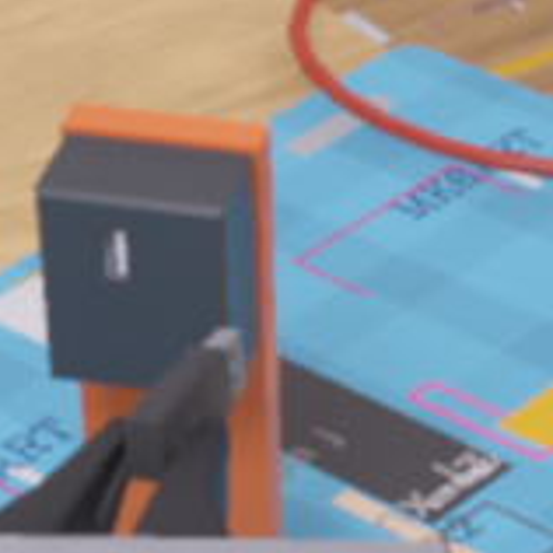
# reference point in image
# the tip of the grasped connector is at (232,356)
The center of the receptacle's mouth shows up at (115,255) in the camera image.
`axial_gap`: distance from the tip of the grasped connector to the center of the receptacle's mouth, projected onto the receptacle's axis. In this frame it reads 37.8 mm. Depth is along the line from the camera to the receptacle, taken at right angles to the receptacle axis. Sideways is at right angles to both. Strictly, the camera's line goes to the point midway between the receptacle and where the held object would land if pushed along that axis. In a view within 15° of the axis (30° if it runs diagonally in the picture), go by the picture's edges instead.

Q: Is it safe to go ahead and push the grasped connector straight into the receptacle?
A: Not yet. Tilt the grasped connector's tail end 9° to the right and 8° away from the viewer, pivoting on its tip. Roll it 8° clockwise, as seen from its tail end. Shift the grasped connector 30.7 mm to the left and 18.3 mm away from the viewer. Then guide it straight in.
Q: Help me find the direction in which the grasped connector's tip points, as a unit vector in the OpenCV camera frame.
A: [0.26, -0.45, 0.86]
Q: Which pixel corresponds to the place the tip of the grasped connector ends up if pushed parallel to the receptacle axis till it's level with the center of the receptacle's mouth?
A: (278,259)
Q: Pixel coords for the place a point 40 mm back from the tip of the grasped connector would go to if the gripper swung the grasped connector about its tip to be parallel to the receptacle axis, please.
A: (179,469)
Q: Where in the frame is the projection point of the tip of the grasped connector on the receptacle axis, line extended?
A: (63,350)
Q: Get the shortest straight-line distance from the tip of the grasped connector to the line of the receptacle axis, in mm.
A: 35.8 mm
